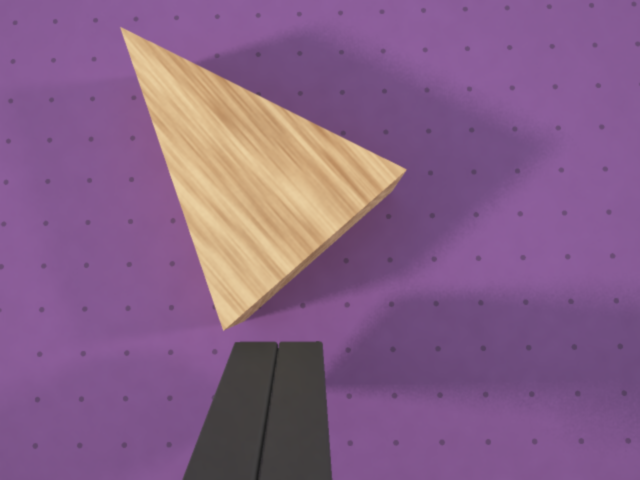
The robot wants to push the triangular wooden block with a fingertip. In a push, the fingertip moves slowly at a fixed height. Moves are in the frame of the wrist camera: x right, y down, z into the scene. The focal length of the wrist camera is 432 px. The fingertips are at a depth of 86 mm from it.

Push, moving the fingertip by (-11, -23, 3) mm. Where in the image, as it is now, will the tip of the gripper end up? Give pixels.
(228, 264)

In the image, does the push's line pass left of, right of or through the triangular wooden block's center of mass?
Left of it

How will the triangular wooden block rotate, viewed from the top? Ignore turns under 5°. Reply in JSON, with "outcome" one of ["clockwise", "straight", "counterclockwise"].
{"outcome": "clockwise"}

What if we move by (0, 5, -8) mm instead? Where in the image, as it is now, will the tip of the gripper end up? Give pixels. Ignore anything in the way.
(277, 422)
